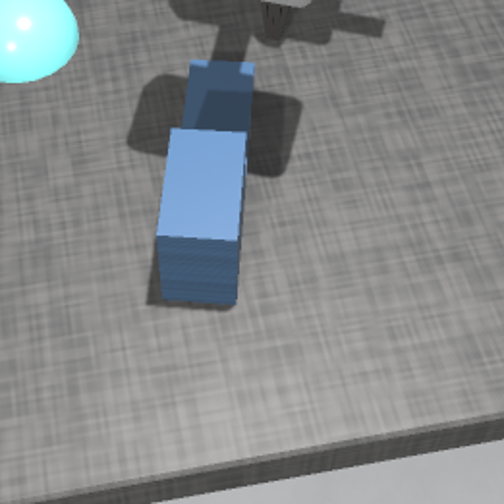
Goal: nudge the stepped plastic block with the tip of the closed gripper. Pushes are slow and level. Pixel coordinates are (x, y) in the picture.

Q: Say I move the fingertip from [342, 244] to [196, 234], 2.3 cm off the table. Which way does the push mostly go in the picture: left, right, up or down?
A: left

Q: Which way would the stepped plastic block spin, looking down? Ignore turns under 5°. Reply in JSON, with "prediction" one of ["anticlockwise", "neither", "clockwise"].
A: {"prediction": "clockwise"}
